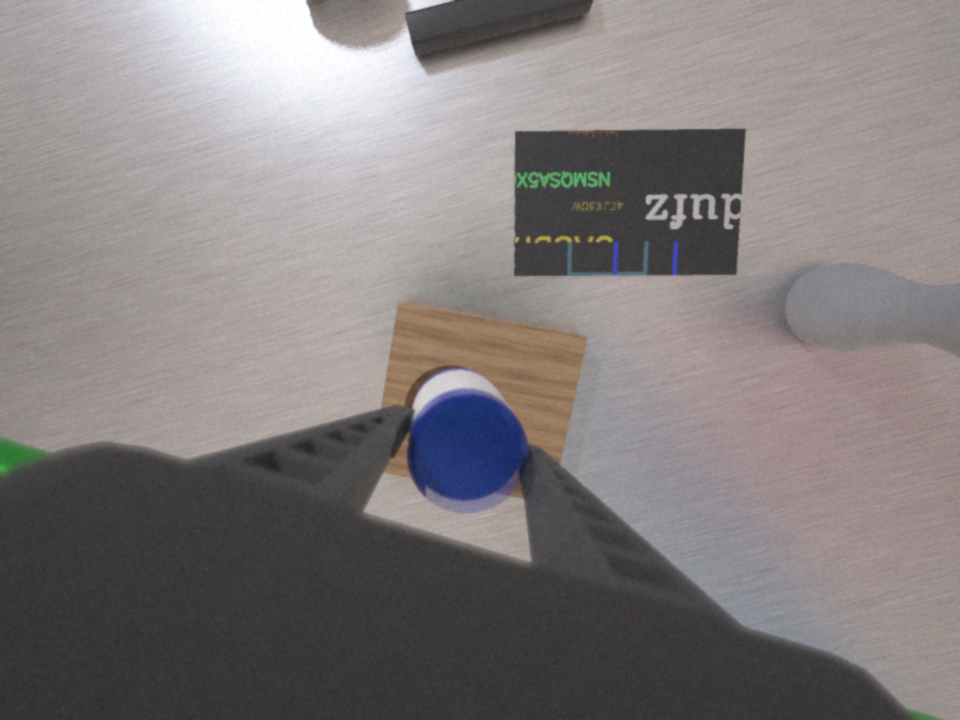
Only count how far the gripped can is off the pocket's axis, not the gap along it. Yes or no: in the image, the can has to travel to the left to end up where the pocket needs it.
Yes
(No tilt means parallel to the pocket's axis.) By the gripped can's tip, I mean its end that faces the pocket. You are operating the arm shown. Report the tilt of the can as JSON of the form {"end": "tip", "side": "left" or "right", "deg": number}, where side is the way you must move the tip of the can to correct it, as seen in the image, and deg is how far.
{"end": "tip", "side": "right", "deg": 6}
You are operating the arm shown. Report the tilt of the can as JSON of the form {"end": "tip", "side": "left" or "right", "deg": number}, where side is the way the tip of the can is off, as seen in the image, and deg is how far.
{"end": "tip", "side": "left", "deg": 6}
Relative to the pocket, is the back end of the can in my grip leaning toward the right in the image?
Yes
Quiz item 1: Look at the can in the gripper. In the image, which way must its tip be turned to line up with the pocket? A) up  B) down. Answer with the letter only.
A
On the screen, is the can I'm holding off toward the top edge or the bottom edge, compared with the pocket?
top
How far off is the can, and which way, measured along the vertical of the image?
8.2 mm toward the top
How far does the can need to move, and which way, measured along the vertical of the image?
8.2 mm toward the bottom
